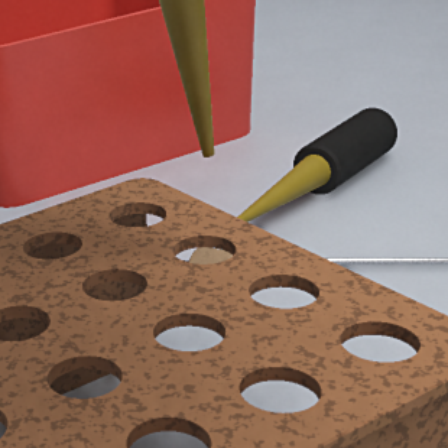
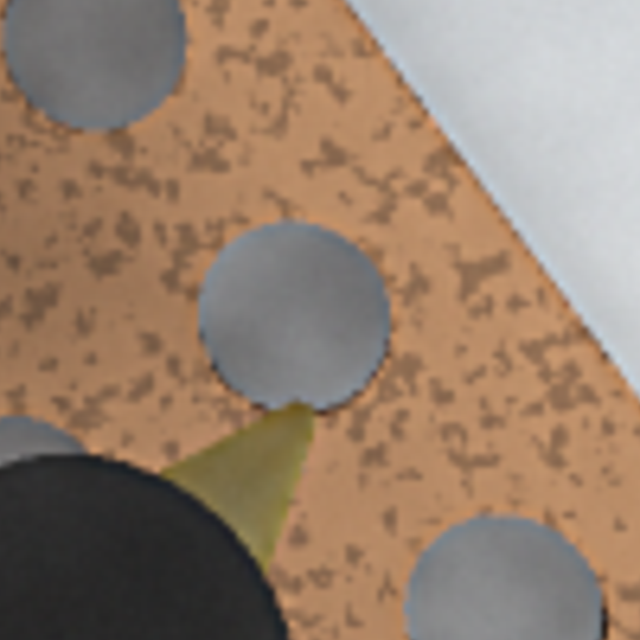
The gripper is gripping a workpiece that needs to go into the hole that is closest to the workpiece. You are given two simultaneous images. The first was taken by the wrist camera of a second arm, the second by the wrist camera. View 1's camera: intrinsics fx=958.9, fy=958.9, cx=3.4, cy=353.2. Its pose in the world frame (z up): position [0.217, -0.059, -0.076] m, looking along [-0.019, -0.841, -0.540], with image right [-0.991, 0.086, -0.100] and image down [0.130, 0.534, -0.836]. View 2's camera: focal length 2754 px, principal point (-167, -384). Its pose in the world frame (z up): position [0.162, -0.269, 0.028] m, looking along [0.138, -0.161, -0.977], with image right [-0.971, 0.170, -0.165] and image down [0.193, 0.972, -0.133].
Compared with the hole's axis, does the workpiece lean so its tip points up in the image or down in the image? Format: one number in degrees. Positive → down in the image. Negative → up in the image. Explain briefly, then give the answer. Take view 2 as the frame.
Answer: Tip at (298, 420)
30 mm back along its center line: (199, 537)
If it were straight, that would be at (298, 508)
The difference has a component of 34.8 px down in the image
At about 19.78 px/mm, that's 34.8 / 19.78 = 1.8 mm
Its tail end leans asin(1.8 / 30) = 3° that way, so its tip points up in the image
Final answer: -3

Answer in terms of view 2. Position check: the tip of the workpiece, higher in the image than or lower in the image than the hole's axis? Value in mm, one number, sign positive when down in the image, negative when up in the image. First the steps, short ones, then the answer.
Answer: Tip at (298, 420), hole at (294, 319)
Gap along the axis ≈ 23.5 mm
Pushed straight in, it lands at (298, 369)
Its miss has a component of 50.5 px down in the image
Scale that way ≈ 14.42 px/mm
Offset = 50.5 / 14.42 = 3.5 mm
Final answer: 3.5

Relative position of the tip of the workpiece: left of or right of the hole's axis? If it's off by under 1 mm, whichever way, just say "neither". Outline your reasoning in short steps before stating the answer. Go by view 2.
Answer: Tip at (298, 420), hole at (294, 319)
Gap along the axis ≈ 23.5 mm
Pushed straight in, it lands at (298, 369)
Its miss has a component of 3.8 px right
Scale that way ≈ 14.24 px/mm
Offset = 3.8 / 14.24 = 0.3 mm
Final answer: neither

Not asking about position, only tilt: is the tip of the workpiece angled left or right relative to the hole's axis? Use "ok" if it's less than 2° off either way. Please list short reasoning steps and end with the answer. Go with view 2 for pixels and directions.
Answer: Tip at (298, 420)
30 mm back along its center line: (199, 537)
If it were straight, that would be at (298, 508)
The difference has a component of 100.2 px left
At about 19.32 px/mm, that's 100.2 / 19.32 = 5.2 mm
Its tail end leans asin(5.2 / 30) = 10° that way, so its tip points right
Final answer: right
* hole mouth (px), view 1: (204, 249)
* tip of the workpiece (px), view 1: (208, 154)
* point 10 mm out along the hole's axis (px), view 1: (204, 208)
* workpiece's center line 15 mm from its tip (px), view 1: (196, 86)
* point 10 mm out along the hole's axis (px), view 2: (293, 336)
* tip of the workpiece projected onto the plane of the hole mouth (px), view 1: (207, 256)

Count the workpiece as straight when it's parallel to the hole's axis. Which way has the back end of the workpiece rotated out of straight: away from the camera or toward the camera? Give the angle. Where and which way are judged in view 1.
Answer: Toward the camera, 4°

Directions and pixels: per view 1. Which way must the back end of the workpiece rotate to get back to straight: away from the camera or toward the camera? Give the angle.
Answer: Away from the camera, 4°
